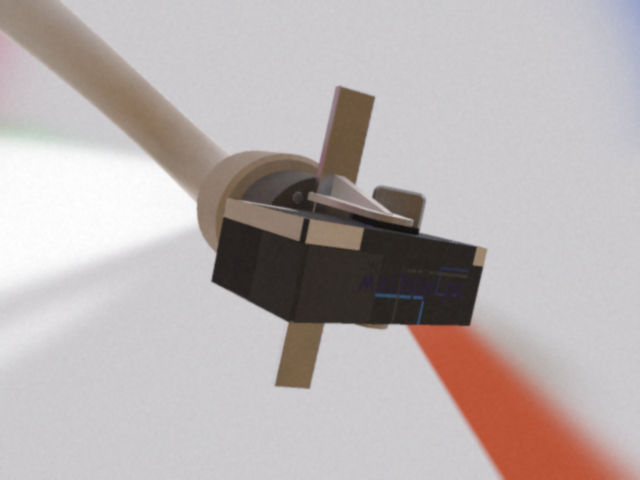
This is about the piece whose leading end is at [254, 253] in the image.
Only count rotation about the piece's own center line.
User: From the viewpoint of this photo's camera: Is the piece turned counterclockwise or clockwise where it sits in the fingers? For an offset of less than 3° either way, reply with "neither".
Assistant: neither
